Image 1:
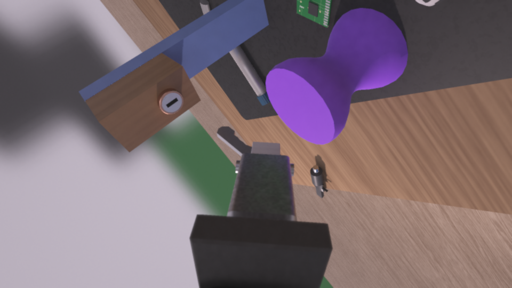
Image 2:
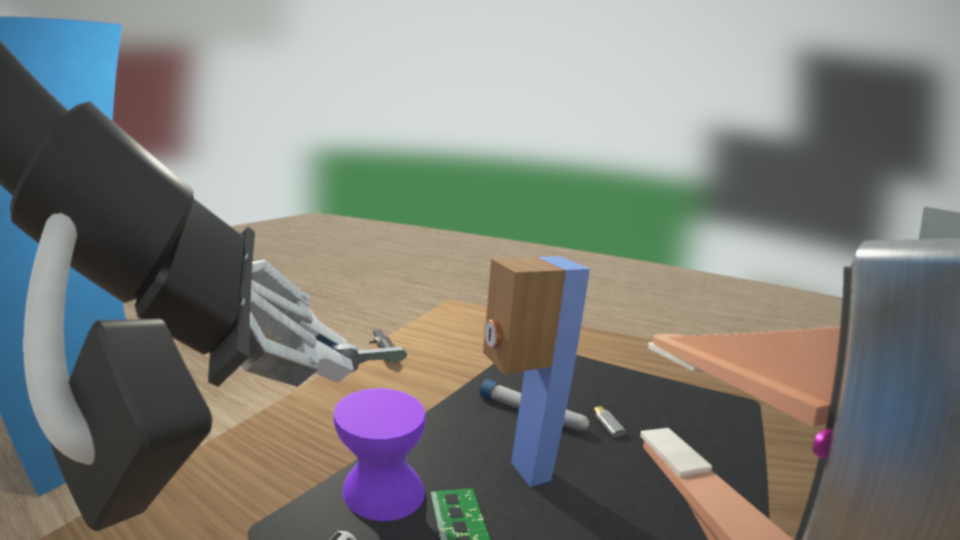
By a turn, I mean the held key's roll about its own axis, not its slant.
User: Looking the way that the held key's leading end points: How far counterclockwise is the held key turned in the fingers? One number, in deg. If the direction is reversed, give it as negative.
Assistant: 7.8
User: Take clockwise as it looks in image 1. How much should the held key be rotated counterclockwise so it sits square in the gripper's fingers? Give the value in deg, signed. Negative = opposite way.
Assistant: -7.8
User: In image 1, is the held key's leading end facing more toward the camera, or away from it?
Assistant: Away
